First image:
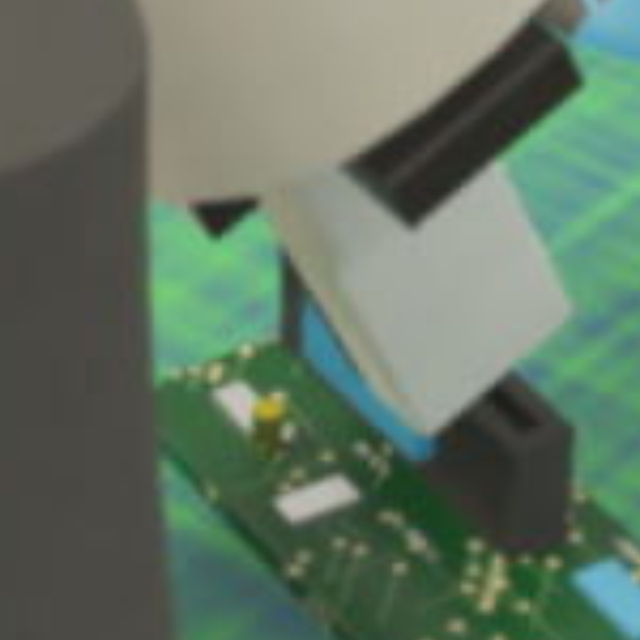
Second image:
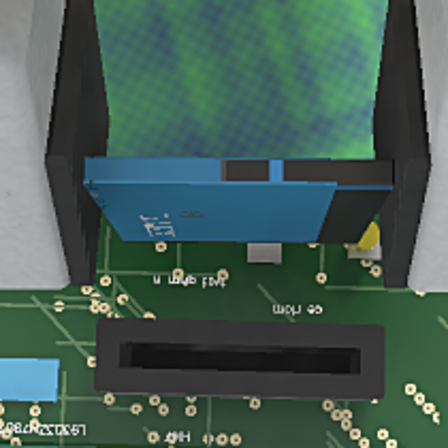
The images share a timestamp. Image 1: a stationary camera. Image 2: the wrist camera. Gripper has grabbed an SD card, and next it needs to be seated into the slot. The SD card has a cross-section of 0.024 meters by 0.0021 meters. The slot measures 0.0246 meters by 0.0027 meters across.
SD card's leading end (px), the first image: (354, 404)
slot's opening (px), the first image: (462, 363)
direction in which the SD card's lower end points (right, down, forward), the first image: [-0.04, 0.79, 0.61]
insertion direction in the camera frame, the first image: [-0.04, 0.79, 0.61]
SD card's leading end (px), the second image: (241, 233)
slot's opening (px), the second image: (240, 358)
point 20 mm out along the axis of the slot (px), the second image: (238, 346)
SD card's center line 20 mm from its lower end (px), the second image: (239, 198)
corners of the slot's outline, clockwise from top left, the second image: (119, 341), (361, 348), (360, 374), (118, 367)
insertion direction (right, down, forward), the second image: [-0.01, 0.15, 0.99]
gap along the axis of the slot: 0.1 mm
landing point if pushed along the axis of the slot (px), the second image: (241, 233)
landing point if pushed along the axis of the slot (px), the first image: (354, 405)

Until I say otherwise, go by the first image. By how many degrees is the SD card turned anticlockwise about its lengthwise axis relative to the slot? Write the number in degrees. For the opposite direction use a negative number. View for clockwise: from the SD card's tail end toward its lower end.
1

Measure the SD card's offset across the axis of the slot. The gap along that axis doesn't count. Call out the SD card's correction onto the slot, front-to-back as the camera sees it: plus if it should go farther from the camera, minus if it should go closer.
+7.3 mm

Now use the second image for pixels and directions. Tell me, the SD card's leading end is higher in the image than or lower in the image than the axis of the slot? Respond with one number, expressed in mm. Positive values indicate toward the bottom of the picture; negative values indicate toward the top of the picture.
-12.8

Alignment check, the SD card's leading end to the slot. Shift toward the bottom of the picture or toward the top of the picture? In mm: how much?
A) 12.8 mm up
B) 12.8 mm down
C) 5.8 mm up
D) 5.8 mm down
B
